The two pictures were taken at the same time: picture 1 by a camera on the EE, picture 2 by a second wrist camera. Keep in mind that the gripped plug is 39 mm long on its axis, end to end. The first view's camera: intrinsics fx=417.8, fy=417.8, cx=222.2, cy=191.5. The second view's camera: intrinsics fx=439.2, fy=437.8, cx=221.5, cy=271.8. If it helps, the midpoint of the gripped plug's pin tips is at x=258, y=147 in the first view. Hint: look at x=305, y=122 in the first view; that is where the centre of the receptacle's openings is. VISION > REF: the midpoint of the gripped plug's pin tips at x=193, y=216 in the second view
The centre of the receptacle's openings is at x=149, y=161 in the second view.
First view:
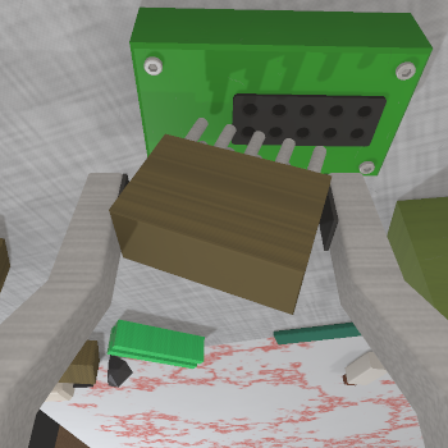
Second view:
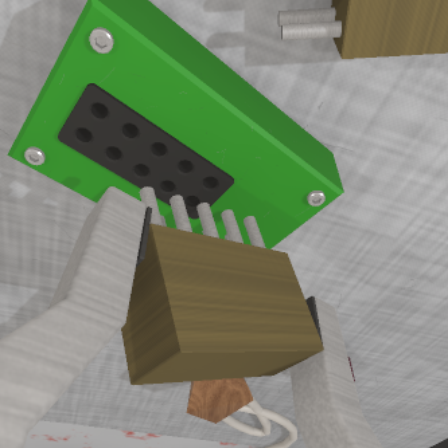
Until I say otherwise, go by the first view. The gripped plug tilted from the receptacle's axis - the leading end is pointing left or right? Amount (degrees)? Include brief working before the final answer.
Leading end at x=258, y=147
30 mm back along its center line: x=218, y=230
If it were straight, that would be at x=266, y=240
The difference has a component of 45.5 px left
At about 4.49 px/mm, that's 45.5 / 4.49 = 10.1 mm
Its rear end leans asin(10.1 / 30) = 20° that way, so its leading end points right
Final answer: right, 20°
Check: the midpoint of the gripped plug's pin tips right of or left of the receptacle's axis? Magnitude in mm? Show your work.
Leading end at x=258, y=147, receptacle at x=305, y=122
Gap along the axis ≈ 10.6 mm
Pushed straight in, it lands at x=256, y=122
Its miss has a component of 48.6 px left
Scale that way ≈ 3.56 px/mm
Offset = 48.6 / 3.56 = 13.7 mm
Final answer: left, 13.7 mm
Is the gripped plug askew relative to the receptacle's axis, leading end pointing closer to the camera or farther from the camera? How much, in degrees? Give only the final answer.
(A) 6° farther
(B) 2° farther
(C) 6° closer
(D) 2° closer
A
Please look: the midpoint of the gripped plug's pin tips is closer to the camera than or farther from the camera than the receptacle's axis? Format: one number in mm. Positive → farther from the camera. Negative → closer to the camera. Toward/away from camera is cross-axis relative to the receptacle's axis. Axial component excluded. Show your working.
The first view: leading end at x=258, y=147, receptacle at x=305, y=122
The second view: leading end at x=193, y=216, receptacle at x=149, y=161
Let g be the gap along the axis, d the offset away from the first view's camera, and s the offset to the right in the first view
s ≈ -13.7 mm
In the first view it looks 3.6 mm out along the axis: 0.65 g + 0.76 d + 0.06 s = 3.6
In the second view it looks 10.7 mm out along the axis: 0.58 g - 0.8 d - 0.14 s = 10.7
Solving: g = 10.6 mm, d = -3.3 mm
Final answer: -3.3
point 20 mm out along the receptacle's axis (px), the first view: x=315, y=173
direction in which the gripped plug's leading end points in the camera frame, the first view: [0.35, -0.68, 0.64]
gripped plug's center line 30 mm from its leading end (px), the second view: x=225, y=326
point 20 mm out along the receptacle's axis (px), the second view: x=139, y=214
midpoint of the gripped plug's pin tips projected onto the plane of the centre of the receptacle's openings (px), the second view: x=195, y=189
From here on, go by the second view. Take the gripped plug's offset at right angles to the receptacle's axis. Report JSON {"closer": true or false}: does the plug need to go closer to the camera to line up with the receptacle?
{"closer": true}
